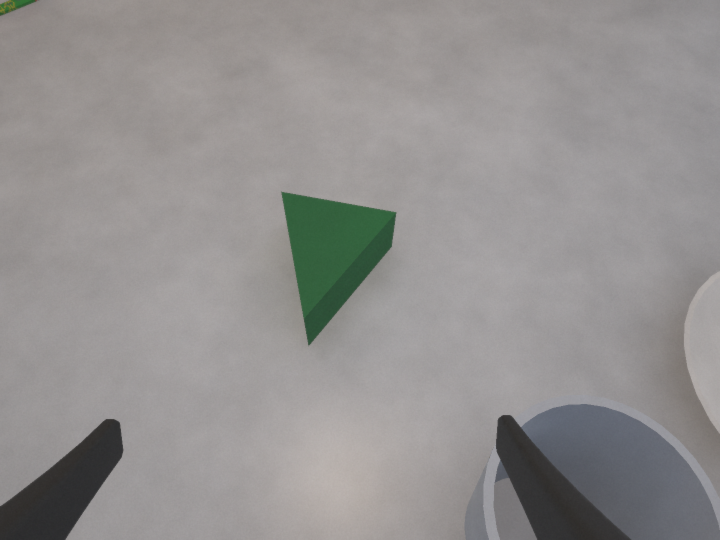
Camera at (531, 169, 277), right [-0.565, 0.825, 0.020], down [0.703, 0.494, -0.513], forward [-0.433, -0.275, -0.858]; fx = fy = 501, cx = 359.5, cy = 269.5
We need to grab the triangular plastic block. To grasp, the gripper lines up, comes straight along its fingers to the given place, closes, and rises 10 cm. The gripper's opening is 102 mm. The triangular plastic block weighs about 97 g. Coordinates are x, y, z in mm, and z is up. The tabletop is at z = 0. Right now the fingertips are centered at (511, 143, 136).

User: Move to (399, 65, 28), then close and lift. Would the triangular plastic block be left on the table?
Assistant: No

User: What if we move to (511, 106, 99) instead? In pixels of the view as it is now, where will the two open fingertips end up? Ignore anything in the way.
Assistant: (90, 399) and (377, 397)

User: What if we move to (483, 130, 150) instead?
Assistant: (148, 313) and (513, 312)

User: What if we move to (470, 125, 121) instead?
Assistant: (196, 314) and (493, 313)
